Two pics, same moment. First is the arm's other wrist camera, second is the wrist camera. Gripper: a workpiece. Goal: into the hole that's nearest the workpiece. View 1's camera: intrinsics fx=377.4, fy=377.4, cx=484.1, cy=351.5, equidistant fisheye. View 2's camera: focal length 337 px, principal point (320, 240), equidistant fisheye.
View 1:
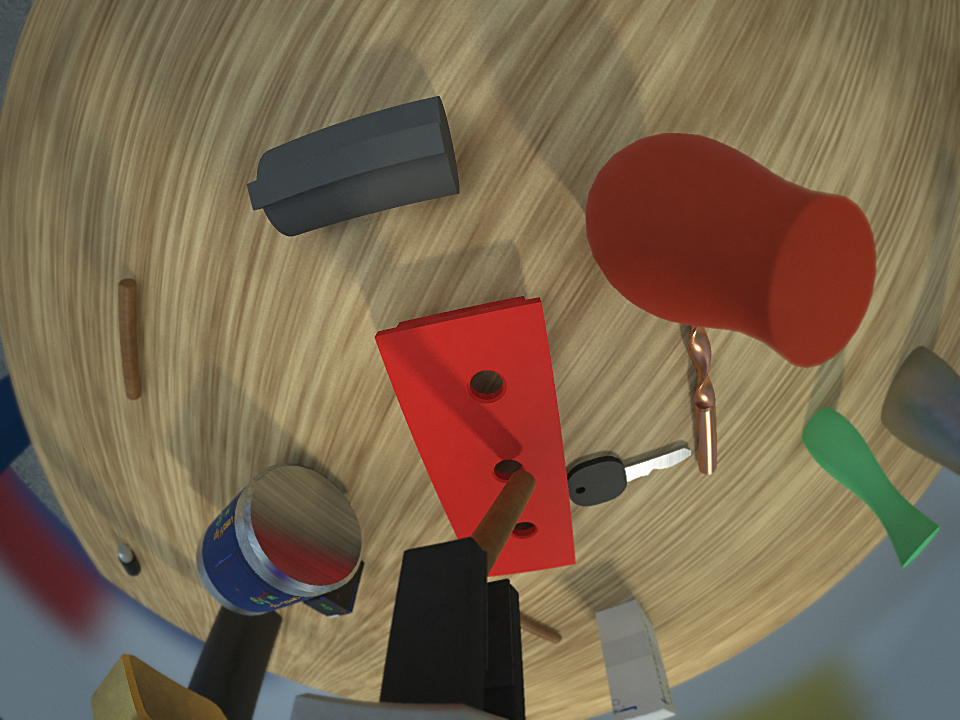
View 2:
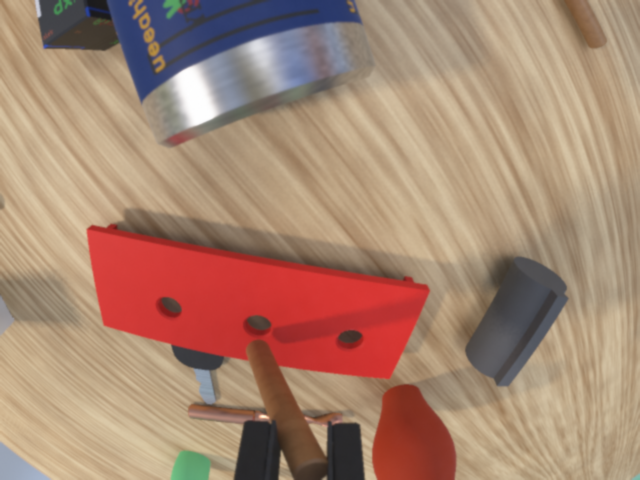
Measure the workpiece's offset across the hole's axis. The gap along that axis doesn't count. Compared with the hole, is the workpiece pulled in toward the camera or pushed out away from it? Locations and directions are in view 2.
Pushed out

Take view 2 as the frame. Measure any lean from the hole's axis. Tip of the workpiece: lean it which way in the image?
Right

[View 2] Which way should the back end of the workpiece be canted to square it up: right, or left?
It should be canted left.

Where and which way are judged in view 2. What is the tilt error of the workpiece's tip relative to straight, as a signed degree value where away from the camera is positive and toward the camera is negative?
+20°

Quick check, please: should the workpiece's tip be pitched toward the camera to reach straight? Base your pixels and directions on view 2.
Yes

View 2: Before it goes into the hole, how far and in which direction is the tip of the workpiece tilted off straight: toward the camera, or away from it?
20° away from the camera

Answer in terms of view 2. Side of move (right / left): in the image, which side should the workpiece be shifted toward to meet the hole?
Left

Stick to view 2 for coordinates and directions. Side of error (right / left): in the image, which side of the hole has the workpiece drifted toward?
Right

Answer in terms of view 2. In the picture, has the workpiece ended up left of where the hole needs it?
No
